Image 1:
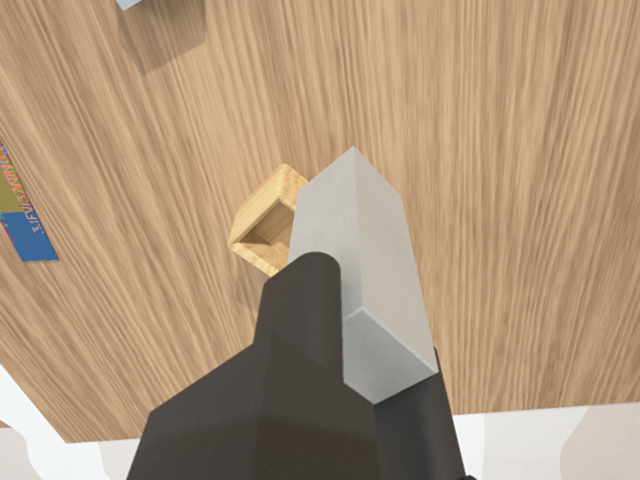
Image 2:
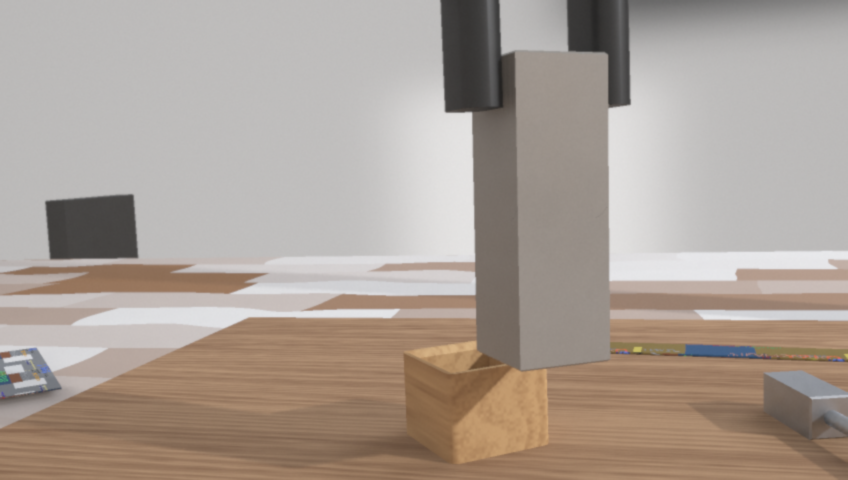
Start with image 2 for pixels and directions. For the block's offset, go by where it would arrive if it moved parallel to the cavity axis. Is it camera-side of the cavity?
Yes.

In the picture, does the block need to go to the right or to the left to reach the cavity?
It needs to go to the left.

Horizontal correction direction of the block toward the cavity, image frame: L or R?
L
